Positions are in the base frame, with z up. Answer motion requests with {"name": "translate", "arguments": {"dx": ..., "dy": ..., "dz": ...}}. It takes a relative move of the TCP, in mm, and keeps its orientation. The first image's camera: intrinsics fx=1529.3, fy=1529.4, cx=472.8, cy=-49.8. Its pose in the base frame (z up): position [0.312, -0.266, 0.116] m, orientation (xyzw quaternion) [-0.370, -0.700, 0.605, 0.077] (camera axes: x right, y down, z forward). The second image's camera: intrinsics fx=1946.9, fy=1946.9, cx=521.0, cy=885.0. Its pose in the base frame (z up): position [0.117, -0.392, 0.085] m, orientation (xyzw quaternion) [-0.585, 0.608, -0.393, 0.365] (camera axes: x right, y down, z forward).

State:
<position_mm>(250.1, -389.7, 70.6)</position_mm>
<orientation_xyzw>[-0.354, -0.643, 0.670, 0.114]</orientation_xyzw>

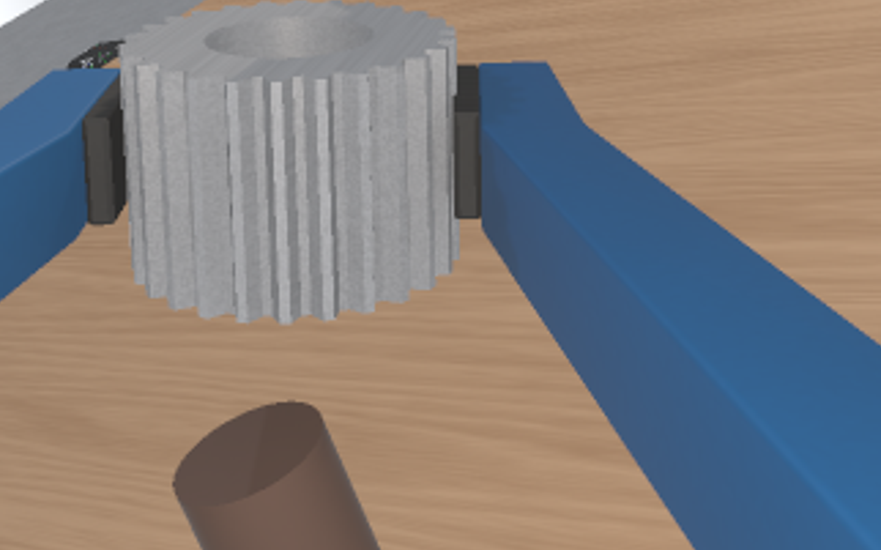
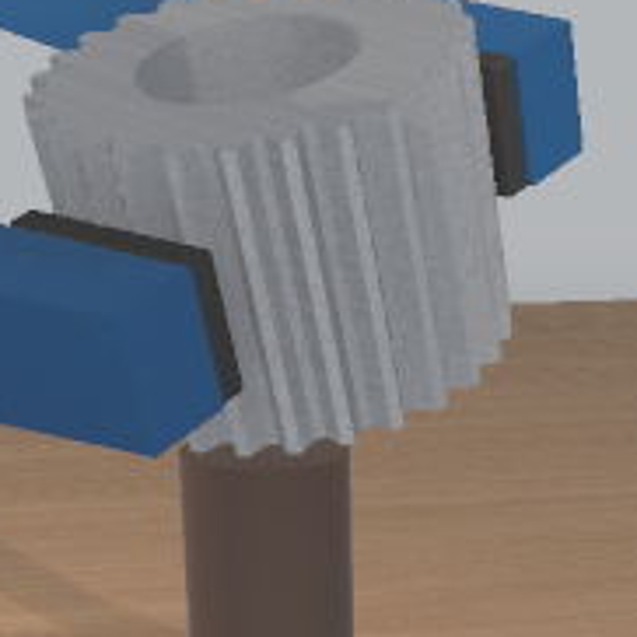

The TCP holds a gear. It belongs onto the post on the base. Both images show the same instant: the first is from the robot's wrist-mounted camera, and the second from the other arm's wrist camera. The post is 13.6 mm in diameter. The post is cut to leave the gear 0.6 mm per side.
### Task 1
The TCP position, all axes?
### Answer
(250.1, -389.7, 70.6)
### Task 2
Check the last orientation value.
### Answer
[-0.354, -0.643, 0.670, 0.114]
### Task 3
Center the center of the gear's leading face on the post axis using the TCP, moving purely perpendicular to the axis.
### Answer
{"name": "translate", "arguments": {"dx": 13.3, "dy": 4.5, "dz": 0.0}}
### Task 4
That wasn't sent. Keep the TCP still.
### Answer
{"name": "translate", "arguments": {"dx": 0.0, "dy": 0.0, "dz": 0.0}}
